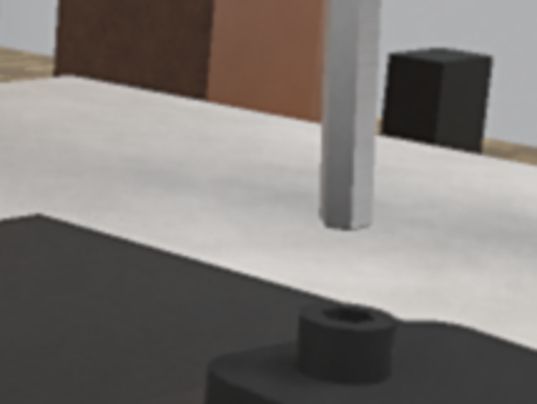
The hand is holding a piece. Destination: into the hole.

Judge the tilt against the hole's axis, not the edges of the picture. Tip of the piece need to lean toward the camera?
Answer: Yes
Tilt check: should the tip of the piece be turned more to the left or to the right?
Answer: left
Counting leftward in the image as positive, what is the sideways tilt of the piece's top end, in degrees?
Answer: 4°
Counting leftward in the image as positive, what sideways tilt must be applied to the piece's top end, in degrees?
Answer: -4°
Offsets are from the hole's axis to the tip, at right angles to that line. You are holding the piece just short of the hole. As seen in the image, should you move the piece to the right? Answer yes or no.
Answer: Yes
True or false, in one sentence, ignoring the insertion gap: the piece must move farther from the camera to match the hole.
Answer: False, it must not move farther from the camera.
